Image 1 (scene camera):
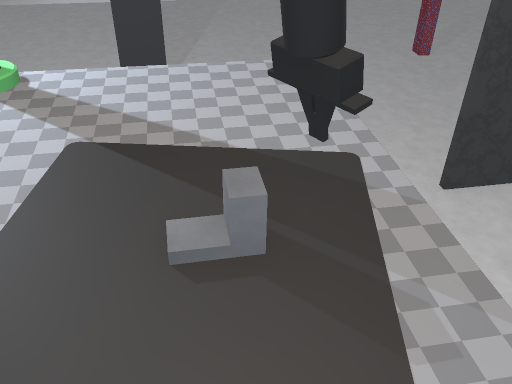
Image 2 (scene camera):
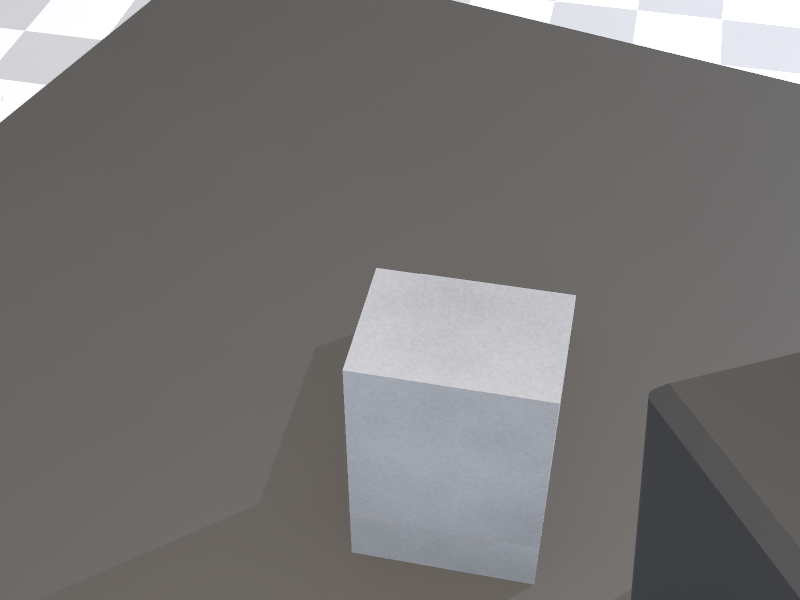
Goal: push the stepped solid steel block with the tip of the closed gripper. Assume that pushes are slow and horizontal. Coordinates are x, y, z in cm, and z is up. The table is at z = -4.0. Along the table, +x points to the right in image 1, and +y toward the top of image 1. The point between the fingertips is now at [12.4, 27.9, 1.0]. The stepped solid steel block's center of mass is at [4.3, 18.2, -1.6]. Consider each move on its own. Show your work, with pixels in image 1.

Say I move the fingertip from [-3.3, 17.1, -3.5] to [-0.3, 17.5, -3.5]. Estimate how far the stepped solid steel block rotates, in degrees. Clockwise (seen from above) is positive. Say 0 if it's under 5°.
Center of mass: [230, 219]
Path: [138, 244] to [175, 241]
Looking along the push, its line passes 0.1 cm right of the center of mass.
That leaves almost no lever to turn it.
Answer: 0

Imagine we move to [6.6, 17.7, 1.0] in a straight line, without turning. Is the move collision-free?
Path of the gripper's tip: [318, 137] to [259, 198]
Height above the table: 5.0 cm to 5.0 cm
After 9.5 cm, a finger hits the stepped solid steel block at [258, 170].
Answer: No
